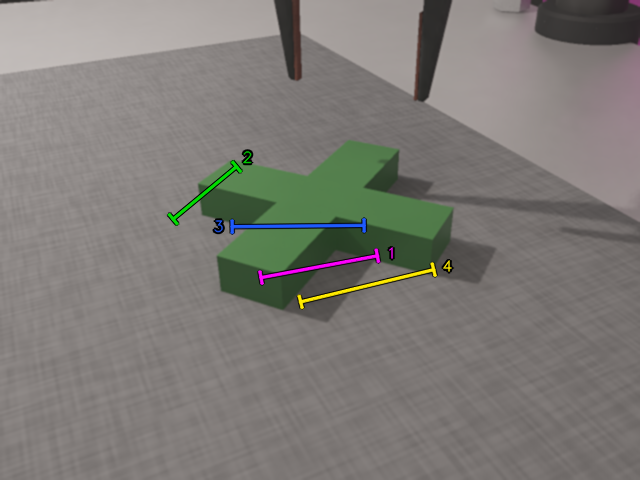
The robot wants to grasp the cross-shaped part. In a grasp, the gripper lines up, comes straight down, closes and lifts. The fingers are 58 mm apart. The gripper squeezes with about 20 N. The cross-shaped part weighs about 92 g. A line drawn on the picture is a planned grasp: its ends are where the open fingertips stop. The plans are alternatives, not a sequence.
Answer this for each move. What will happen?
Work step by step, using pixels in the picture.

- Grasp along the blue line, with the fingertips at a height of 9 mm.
Open fingertips: (232, 226) and (364, 225)
Way in: a finger hits the cross-shaped part at (364, 207).
Answer: A finger hits the cross-shaped part on the way in.

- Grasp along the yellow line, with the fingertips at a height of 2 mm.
Open fingertips: (300, 301) and (433, 269)
Way in: a finger hits the cross-shaped part at (434, 235).
Answer: A finger hits the cross-shaped part on the way in.
